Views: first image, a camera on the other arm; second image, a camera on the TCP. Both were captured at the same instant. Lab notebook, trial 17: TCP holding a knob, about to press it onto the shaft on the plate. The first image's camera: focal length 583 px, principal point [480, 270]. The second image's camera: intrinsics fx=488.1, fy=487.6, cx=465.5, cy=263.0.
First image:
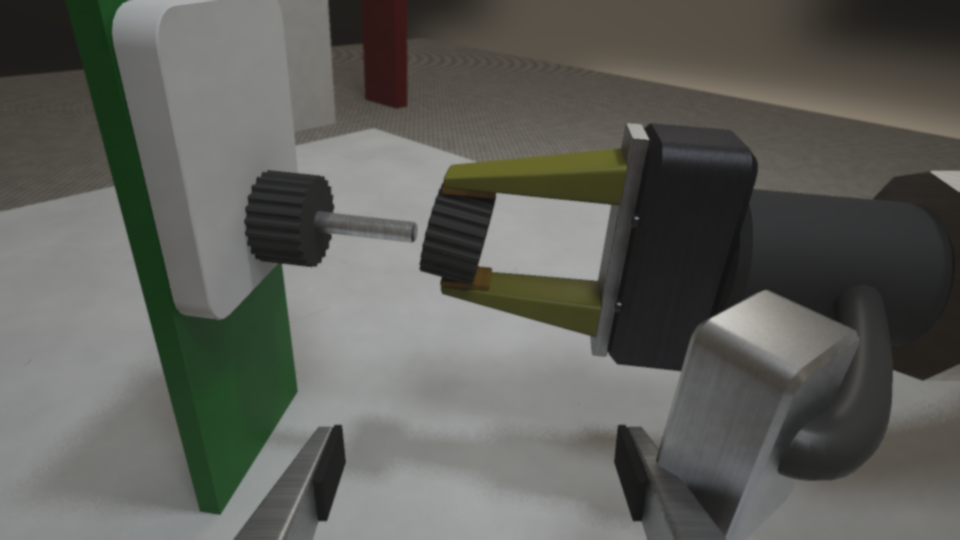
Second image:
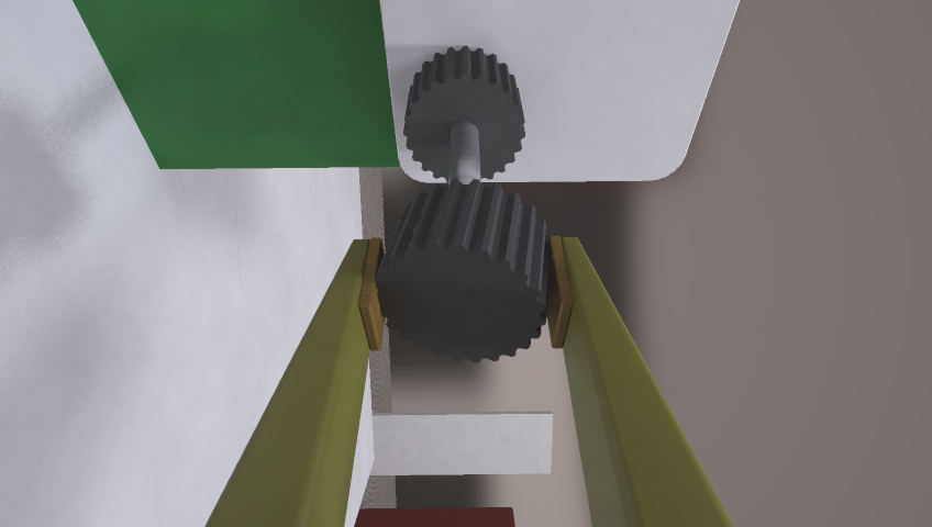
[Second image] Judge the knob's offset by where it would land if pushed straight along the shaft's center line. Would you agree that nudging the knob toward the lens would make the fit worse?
No

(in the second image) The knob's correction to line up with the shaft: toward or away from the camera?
Toward

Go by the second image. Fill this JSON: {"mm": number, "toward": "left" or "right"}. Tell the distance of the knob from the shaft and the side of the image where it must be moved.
{"mm": 2, "toward": "left"}

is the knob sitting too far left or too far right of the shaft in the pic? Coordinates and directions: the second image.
too far right

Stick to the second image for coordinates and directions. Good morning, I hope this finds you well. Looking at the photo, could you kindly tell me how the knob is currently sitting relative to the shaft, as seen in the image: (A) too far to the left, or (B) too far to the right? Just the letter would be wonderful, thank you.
B

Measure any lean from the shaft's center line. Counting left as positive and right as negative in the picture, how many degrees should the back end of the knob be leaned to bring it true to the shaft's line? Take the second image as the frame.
-10°

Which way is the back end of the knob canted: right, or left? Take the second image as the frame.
It's canted left.
